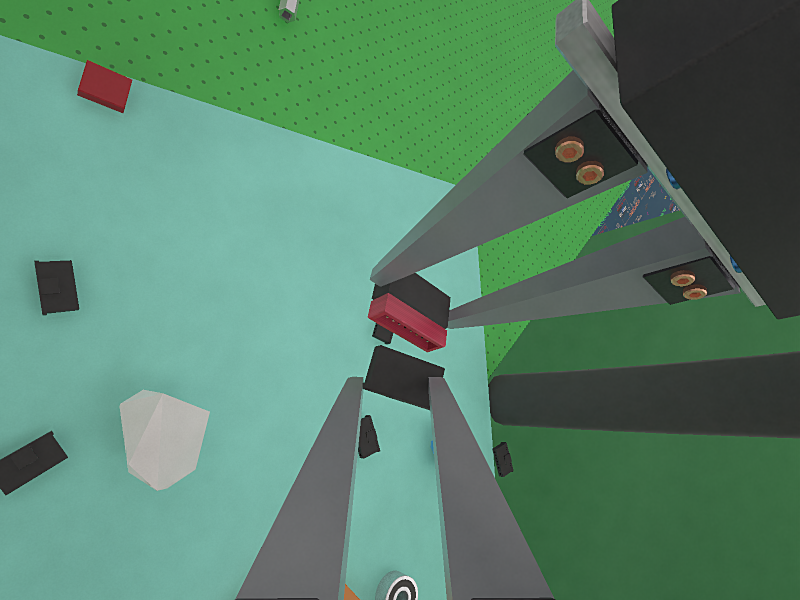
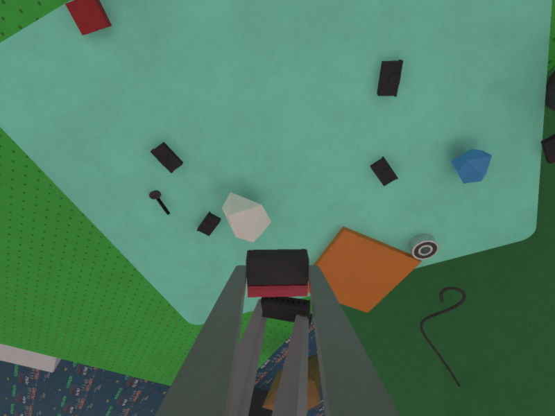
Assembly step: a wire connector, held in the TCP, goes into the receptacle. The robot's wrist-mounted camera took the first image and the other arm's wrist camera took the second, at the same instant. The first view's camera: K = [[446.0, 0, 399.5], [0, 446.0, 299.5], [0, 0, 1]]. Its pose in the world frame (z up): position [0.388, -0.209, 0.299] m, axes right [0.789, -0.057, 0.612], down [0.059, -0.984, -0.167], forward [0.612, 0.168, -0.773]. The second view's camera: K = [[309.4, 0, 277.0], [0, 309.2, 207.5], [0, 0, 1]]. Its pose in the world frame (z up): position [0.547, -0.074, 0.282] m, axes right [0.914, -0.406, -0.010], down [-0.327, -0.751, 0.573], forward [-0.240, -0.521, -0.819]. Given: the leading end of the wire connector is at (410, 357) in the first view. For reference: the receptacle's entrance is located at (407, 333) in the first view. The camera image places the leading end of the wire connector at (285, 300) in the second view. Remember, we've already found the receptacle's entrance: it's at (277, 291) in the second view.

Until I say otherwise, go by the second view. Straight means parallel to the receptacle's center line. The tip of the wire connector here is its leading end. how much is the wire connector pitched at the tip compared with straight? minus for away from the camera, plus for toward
+15°

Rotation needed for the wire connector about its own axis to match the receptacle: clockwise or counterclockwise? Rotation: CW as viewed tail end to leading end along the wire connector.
Clockwise

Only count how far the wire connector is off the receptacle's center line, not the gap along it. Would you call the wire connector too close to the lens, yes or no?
No

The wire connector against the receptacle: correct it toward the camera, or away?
toward the camera

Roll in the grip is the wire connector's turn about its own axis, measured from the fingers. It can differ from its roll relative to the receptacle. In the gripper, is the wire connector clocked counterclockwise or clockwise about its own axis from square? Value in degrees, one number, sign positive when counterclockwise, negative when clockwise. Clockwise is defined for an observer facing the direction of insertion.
-25

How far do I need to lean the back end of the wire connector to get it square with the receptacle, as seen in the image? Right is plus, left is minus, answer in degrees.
-4°

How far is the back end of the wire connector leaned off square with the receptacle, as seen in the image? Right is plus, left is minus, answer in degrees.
4°
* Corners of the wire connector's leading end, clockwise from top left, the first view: (374, 346), (380, 344), (445, 368), (438, 368)
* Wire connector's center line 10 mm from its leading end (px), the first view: (403, 383)
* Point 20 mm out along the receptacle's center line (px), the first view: (399, 383)
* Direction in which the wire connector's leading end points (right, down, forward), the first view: [0.26, -0.92, 0.30]
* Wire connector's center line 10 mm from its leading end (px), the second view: (286, 310)
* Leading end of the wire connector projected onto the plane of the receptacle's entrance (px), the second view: (285, 289)
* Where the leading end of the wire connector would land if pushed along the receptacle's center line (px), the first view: (413, 339)
